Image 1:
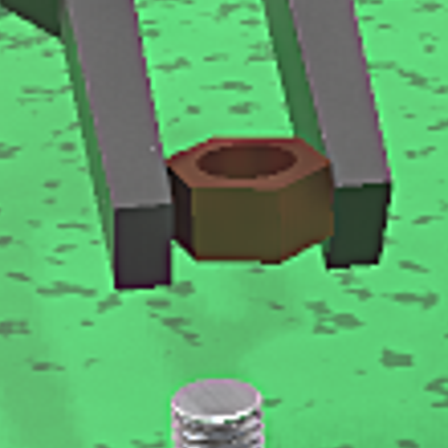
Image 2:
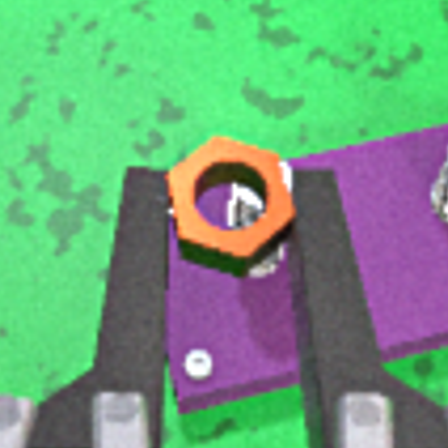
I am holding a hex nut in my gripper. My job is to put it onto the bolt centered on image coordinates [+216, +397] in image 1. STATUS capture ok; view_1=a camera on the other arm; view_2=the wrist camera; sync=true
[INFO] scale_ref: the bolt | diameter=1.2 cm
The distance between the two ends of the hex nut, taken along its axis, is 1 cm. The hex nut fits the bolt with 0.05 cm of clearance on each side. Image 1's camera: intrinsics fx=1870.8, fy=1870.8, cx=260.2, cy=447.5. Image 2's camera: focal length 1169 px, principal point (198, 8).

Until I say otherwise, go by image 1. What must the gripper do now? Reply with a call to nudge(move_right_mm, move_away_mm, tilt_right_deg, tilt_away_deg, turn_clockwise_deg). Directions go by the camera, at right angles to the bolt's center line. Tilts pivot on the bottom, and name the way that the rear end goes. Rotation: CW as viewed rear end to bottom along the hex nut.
nudge(-5.4, -15.8, 0, 0, 0)
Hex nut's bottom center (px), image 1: (249, 235)
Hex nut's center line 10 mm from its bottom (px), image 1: (246, 162)
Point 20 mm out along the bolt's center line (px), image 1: (208, 252)
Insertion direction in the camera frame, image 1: [0.04, 0.88, 0.48]
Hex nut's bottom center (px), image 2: (228, 219)
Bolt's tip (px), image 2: (264, 180)
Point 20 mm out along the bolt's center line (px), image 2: (270, 130)
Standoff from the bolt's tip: 15.5 mm
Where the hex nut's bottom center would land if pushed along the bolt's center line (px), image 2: (225, 254)
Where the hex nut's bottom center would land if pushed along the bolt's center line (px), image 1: (254, 342)
